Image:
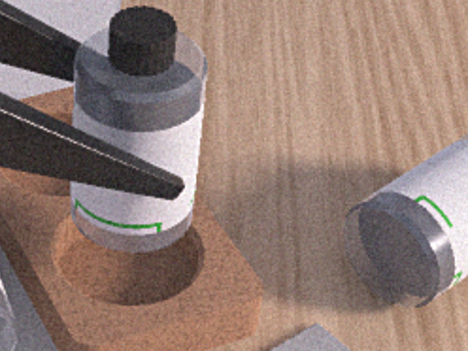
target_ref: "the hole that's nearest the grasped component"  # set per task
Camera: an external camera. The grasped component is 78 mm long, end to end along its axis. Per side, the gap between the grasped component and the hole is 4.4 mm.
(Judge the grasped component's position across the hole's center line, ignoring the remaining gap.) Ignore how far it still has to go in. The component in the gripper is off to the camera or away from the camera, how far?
To the camera, 3.4 mm.
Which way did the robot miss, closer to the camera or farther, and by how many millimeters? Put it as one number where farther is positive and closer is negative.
-3.4 mm
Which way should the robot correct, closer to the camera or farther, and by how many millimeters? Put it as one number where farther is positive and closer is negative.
+3.4 mm
